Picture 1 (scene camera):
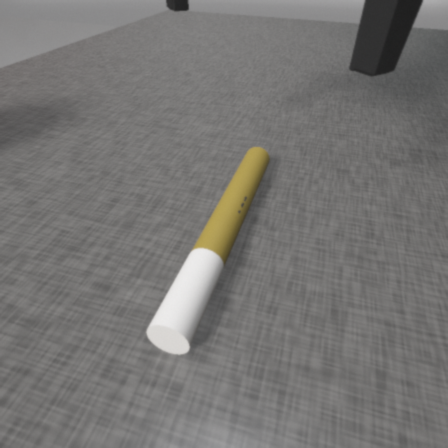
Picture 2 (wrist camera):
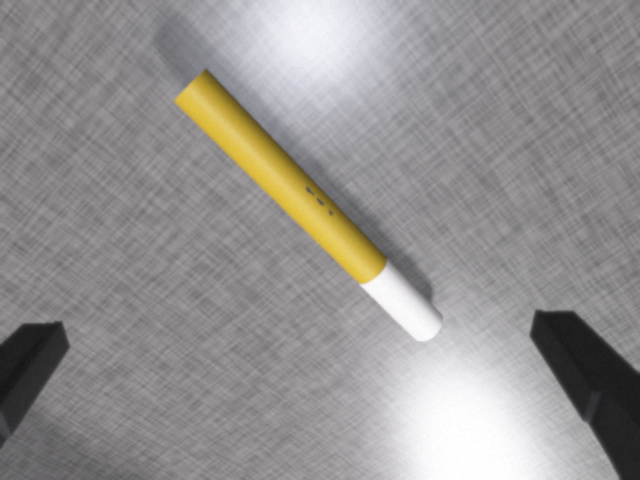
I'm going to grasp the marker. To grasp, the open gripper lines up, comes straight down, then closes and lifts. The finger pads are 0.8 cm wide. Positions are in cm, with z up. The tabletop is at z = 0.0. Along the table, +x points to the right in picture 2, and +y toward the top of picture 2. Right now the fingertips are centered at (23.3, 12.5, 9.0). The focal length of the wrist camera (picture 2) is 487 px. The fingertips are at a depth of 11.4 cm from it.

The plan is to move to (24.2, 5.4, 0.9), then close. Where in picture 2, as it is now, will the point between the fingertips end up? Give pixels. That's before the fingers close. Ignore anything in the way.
(325, 339)

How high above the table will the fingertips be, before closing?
0.9 cm

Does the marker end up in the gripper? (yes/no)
no

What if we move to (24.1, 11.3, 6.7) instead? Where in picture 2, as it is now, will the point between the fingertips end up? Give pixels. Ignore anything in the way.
(331, 308)

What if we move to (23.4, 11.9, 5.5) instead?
(304, 270)

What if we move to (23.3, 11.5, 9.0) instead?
(301, 360)

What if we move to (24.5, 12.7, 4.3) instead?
(340, 230)

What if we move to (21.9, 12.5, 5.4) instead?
(256, 253)

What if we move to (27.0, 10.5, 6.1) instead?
(422, 319)

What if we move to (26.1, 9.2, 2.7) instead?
(377, 293)
